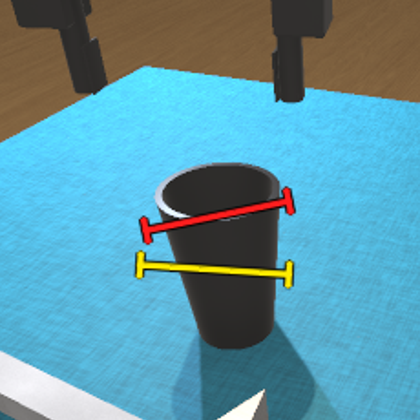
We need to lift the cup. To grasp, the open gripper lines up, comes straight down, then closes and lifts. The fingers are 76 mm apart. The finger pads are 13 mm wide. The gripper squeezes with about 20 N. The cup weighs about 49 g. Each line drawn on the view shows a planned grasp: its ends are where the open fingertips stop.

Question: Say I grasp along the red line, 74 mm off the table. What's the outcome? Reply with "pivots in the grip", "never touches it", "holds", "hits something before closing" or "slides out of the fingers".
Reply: holds
